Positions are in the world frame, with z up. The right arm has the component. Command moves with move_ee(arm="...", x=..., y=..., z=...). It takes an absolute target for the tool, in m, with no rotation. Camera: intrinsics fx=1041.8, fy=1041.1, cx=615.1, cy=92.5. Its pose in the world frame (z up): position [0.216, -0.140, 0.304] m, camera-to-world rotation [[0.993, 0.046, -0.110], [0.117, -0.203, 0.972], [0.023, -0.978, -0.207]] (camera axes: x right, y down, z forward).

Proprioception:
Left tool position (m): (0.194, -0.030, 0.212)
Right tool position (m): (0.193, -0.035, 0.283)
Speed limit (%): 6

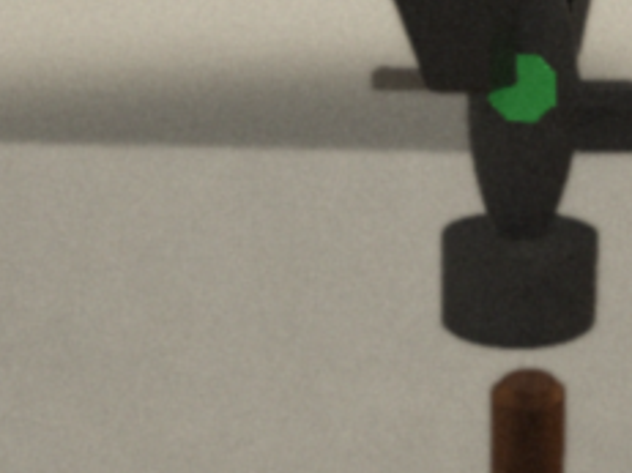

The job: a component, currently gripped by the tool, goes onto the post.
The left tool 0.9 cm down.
move_ee(arm="left", x=0.194, y=-0.030, z=0.203)
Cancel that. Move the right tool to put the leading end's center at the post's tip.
move_ee(arm="right", x=0.193, y=-0.032, z=0.274)
